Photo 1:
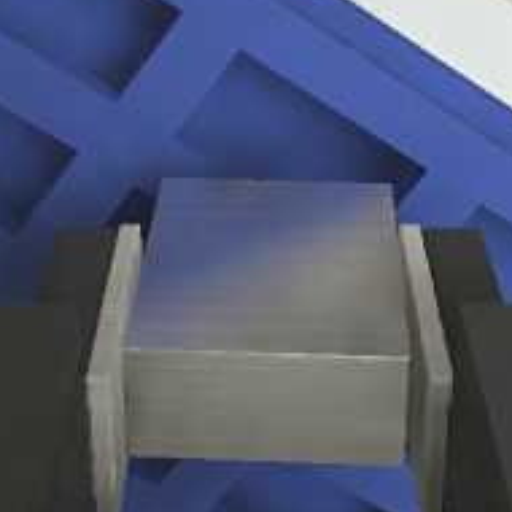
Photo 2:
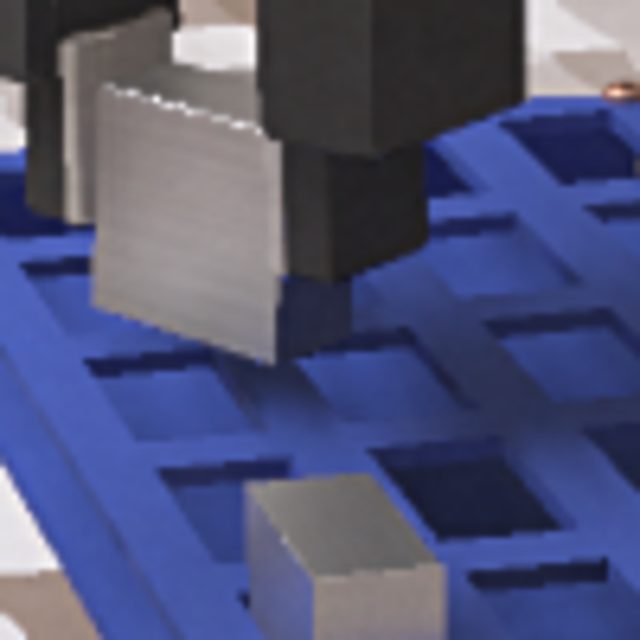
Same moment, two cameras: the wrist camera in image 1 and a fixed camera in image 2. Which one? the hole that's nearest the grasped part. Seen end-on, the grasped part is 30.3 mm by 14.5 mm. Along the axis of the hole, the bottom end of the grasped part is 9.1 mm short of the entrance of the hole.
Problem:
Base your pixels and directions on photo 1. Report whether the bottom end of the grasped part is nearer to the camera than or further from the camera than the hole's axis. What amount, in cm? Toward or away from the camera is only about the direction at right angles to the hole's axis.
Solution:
0.5 cm further
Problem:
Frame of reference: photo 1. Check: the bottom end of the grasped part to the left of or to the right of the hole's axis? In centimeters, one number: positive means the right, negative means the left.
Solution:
-0.4
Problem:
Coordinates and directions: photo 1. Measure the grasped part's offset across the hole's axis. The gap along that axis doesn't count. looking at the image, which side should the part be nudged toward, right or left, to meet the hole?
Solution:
right
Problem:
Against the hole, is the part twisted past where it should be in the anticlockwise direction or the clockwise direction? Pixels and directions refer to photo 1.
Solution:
anticlockwise
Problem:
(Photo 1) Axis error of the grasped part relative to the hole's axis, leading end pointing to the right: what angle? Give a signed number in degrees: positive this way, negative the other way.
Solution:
3
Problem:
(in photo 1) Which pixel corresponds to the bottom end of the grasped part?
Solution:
x=276, y=225
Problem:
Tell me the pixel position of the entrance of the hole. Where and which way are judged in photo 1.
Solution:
x=300, y=154
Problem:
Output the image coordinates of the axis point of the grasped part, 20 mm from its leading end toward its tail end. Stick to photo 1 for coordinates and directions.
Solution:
x=269, y=334
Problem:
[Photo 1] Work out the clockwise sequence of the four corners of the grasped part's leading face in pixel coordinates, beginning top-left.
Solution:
x=163, y=176, x=390, y=182, x=387, y=273, x=166, y=267
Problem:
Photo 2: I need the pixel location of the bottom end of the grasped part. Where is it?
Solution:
x=220, y=323
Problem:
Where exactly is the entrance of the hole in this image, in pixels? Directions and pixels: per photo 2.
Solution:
x=173, y=393
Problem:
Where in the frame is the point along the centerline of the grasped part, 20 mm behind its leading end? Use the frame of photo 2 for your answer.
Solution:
x=224, y=177
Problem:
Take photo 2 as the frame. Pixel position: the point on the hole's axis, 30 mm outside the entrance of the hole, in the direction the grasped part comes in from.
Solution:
x=166, y=175
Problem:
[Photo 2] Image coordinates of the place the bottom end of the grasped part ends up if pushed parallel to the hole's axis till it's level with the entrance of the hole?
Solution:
x=222, y=388
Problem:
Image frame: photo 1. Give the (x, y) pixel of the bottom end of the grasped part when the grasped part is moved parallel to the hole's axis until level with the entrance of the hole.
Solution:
x=275, y=187
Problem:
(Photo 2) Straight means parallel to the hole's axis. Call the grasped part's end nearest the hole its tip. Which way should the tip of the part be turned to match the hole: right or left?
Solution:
Right
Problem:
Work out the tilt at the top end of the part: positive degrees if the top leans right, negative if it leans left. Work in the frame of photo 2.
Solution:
+3°
